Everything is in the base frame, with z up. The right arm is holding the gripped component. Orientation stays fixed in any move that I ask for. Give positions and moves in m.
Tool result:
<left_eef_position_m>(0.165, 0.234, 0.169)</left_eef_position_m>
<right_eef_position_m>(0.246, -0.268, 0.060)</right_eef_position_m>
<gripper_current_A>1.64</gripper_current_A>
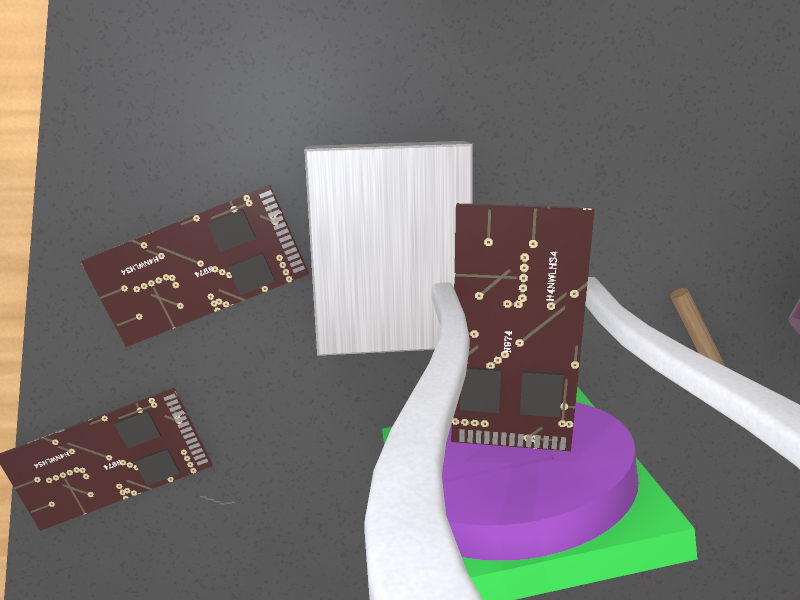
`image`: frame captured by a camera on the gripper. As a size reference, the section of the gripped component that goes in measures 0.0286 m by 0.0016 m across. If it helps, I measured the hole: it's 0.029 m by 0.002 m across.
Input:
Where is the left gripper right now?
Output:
(0.165, 0.234, 0.169)

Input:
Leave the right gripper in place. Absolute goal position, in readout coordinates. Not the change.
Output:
(0.246, -0.268, 0.060)
